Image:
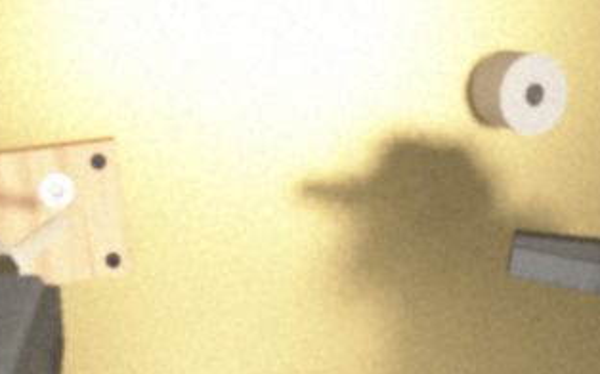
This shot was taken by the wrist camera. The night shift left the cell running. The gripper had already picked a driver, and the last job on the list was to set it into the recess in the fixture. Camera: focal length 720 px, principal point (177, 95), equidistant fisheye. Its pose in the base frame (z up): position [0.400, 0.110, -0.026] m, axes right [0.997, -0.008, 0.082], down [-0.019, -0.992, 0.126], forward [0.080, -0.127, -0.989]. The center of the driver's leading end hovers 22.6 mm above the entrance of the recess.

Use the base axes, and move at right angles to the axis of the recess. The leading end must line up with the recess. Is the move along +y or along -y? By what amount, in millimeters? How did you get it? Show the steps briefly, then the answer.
Move right ≈ -3.5 mm, along [0.95, -0.31, 0.00]
Move farther from the camera ≈ -1.3 mm, along [-0.31, -0.95, 0.00]
y: -3.5 × -0.31 + -1.3 × -0.95 = 2.3 mm
Answer: 2.3 mm +y
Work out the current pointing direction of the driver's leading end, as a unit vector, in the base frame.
[0.08, -0.17, -0.98]
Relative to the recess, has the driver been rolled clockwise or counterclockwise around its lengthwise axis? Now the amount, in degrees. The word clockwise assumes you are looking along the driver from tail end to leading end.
Can't tell exactly from this view: probably between 20° clockwise and 8° counterclockwise. I'd look again from closer, or from another side.
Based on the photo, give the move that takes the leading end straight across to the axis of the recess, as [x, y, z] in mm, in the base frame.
[-3.0, 2.3, 0.0]
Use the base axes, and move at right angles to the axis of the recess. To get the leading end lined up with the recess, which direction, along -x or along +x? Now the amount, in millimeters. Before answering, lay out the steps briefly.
Move right ≈ -3.5 mm, along [0.95, -0.31, 0.00]
Move farther from the camera ≈ -1.3 mm, along [-0.31, -0.95, 0.00]
x: -3.5 × 0.95 + -1.3 × -0.31 = -2.9 mm
Answer: 2.9 mm -x
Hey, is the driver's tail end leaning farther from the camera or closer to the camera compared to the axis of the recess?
closer
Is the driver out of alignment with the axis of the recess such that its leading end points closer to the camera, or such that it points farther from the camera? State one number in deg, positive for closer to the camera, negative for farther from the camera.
-8
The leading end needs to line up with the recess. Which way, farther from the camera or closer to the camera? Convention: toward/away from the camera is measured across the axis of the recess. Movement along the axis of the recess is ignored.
closer
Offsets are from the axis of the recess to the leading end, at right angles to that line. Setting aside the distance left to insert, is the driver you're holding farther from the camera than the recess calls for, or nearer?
Farther
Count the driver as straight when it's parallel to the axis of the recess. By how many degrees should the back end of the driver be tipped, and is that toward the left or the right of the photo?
7°, toward the right.
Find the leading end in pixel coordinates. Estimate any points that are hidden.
(60, 220)
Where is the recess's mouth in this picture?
(56, 190)
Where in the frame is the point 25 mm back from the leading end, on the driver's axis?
(43, 235)
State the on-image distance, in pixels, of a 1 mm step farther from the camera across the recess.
3.3
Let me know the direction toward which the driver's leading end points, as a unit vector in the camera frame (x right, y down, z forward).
[0.00, 0.04, 1.00]
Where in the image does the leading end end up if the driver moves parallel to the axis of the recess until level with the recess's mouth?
(66, 198)
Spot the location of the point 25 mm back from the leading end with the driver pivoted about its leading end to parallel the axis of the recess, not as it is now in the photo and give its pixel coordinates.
(52, 252)
